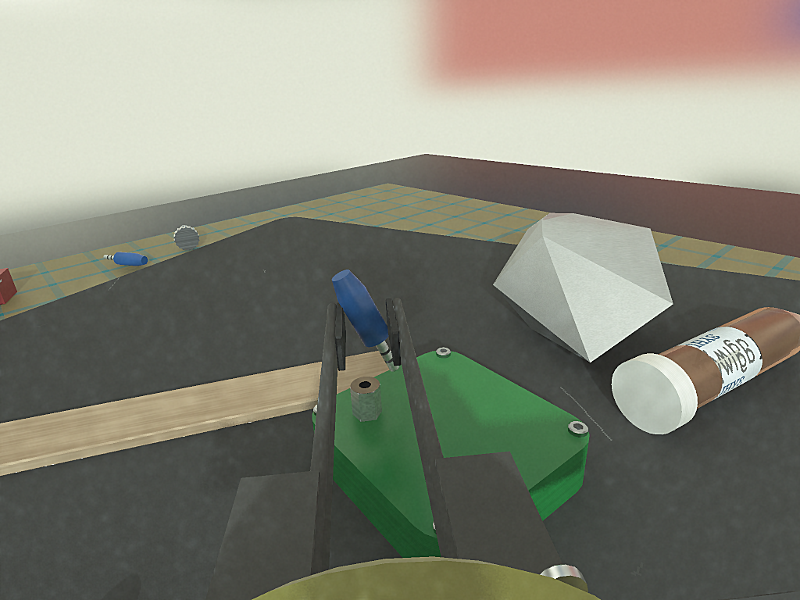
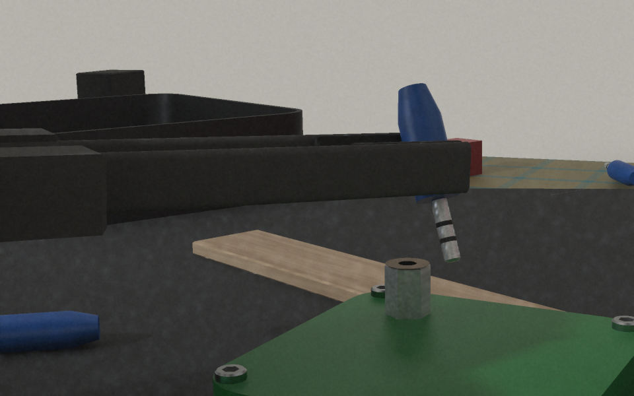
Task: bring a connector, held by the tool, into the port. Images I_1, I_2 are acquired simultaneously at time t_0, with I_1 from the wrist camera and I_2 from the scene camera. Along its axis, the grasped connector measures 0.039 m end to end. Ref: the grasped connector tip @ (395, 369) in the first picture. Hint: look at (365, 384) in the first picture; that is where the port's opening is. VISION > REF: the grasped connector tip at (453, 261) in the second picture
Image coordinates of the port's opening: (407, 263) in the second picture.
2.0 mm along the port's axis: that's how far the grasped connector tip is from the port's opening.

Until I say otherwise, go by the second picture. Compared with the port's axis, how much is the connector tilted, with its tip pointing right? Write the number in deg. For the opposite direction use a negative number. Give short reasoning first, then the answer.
Tip at (453, 261)
30 mm back along its center line: (421, 127)
If it were straight, that would be at (453, 120)
The difference has a component of 31.5 px left
At about 4.76 px/mm, that's 31.5 / 4.76 = 6.6 mm
Its upper end leans asin(6.6 / 30) = 13° that way, so its tip points right
Final answer: 13
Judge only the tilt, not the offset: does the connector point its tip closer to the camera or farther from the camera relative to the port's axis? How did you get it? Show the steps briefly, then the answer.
If it were straight, the connector would be seen about 76° from end-on
It's seen about 95° from end-on
Its upper end leans 95 - 76 = 19° farther from the camera, so its tip points closer to the camera
Final answer: Closer
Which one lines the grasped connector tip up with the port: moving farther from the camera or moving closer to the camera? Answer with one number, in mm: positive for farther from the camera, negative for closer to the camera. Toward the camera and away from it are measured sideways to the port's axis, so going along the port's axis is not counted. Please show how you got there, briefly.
The second picture: tip at (453, 261), port at (407, 263)
The first picture: tip at (395, 369), port at (365, 384)
Let g be the gap along the axis, d the offset away from the second picture's camera, and s the offset to the right in the second picture
s ≈ 9.8 mm
In the second picture it looks 0.3 mm out along the axis: 0.97 g + 0.25 d - 0.01 s = 0.3
In the first picture it looks 10.7 mm across the axis (right is positive): -0.83 d + 0.56 s = 10.7
Solving: g = 2.0 mm, d = -6.3 mm
Final answer: 6.3
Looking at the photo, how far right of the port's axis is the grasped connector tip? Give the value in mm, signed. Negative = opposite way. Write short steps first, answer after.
Tip at (453, 261), port at (407, 263)
Gap along the axis ≈ 2.0 mm
Pushed straight in, it lands at (453, 270)
Its miss has a component of 45.6 px right
Scale that way ≈ 4.67 px/mm
Offset = 45.6 / 4.67 = 9.8 mm
Final answer: 9.8
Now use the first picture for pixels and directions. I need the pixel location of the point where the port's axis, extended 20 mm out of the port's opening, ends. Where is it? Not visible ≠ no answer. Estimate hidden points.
(360, 331)
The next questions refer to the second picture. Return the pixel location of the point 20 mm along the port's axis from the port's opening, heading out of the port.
(406, 173)
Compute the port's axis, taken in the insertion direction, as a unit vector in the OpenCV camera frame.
[0.02, 0.98, 0.18]
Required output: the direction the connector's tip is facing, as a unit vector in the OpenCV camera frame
[0.21, 0.96, -0.17]
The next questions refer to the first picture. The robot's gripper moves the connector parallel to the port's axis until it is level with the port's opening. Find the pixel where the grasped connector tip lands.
(395, 374)
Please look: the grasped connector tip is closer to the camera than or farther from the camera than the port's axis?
Farther
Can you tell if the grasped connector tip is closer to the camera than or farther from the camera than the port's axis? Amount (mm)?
Farther, 5.0 mm
